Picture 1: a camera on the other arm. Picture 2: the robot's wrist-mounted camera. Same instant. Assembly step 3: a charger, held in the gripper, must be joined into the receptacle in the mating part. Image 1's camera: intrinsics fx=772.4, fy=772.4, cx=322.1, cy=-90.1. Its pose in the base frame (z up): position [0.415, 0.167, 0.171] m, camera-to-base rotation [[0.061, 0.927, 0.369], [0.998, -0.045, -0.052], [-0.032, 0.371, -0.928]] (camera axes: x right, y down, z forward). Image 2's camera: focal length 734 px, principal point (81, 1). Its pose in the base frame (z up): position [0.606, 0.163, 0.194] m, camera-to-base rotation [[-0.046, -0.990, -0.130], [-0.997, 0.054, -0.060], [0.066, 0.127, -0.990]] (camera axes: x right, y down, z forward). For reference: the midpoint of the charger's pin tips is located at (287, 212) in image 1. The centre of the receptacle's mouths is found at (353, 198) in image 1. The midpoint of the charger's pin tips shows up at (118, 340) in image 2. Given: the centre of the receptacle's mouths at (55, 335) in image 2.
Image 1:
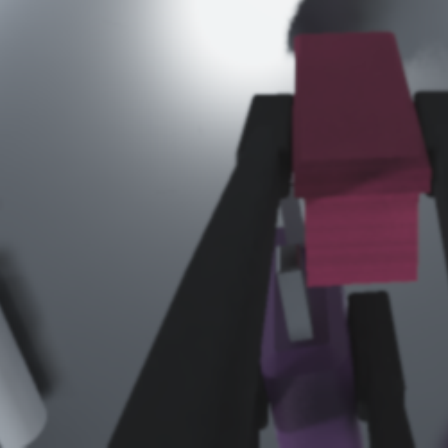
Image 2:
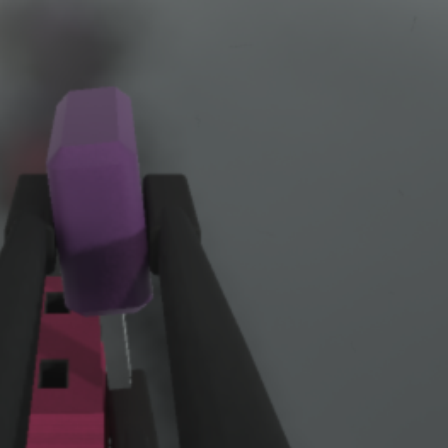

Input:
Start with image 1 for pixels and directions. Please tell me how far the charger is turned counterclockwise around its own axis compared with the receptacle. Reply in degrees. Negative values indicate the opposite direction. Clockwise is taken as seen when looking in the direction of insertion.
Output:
-1.5
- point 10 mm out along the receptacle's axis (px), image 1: (354, 242)
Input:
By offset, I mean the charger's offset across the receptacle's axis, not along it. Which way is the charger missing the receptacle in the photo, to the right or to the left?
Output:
It's missing it to the left.
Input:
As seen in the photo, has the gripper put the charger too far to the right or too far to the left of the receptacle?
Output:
It has put it too far to the left.
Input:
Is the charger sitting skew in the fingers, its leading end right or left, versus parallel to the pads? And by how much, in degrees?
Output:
6.3 degrees left
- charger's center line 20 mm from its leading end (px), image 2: (107, 248)
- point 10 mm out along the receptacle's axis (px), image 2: (55, 291)
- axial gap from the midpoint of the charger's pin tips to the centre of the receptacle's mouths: 0.5 mm
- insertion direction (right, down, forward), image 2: [0.01, 0.98, 0.20]
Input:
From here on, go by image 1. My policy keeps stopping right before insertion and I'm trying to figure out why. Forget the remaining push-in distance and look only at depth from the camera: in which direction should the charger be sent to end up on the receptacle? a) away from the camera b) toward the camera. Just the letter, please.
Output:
a
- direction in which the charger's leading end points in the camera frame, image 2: [0.12, 0.98, 0.18]
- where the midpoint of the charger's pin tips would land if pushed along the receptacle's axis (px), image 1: (287, 210)
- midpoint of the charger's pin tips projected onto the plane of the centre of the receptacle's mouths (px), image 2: (118, 342)
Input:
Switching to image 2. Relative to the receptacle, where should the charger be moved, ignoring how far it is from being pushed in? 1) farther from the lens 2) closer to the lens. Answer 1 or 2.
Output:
1
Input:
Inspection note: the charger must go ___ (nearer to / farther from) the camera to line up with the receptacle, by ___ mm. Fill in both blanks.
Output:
Farther from, 2.4 mm
